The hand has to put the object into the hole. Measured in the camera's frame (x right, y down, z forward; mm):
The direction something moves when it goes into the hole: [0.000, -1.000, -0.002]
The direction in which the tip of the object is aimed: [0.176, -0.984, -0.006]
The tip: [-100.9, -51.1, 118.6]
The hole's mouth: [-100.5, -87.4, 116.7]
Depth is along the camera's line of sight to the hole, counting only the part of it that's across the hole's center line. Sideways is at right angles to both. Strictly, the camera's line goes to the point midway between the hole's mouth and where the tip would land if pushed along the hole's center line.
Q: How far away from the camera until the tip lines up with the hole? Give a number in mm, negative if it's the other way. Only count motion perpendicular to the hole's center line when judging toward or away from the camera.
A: -2
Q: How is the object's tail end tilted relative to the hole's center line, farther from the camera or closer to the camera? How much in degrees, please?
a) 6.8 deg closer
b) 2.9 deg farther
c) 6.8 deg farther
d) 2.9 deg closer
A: c
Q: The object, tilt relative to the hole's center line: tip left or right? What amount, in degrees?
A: right, 7.5 deg
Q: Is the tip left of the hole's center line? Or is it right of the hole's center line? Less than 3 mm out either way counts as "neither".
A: neither
